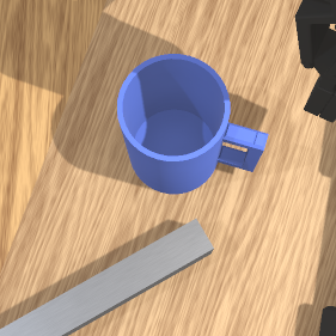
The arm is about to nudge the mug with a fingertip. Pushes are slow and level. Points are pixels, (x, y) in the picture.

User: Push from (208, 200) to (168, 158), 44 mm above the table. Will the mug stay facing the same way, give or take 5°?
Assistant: No
